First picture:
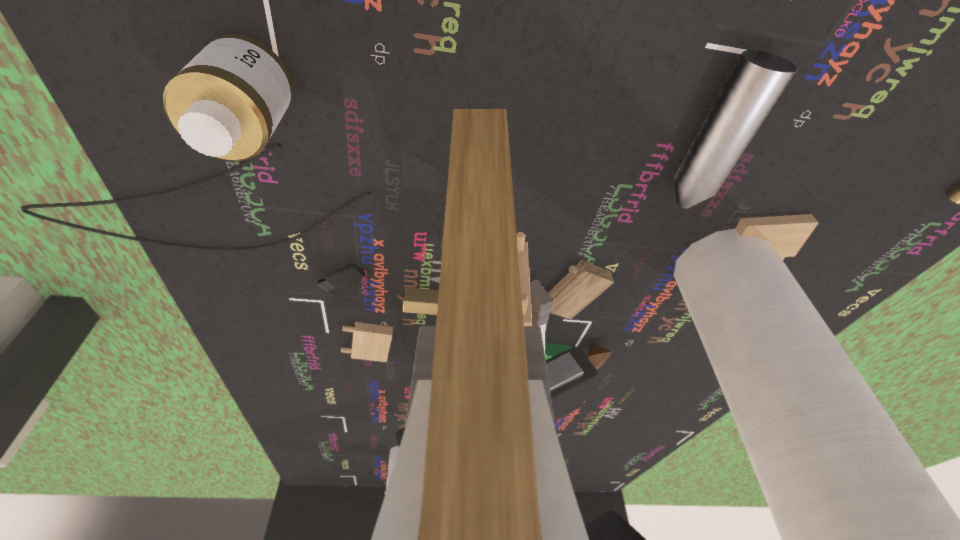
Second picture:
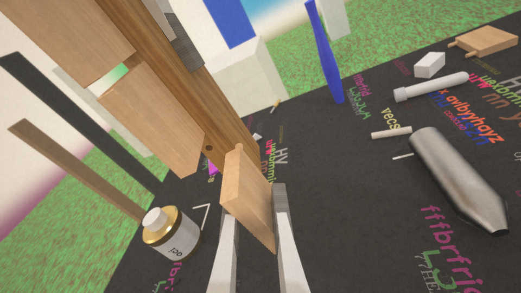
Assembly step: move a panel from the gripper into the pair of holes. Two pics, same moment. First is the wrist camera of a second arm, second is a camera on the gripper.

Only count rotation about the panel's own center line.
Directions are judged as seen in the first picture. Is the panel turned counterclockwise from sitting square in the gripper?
no
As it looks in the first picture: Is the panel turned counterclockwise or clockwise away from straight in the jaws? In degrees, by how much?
clockwise, 30°
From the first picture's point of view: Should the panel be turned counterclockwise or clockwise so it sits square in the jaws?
counterclockwise
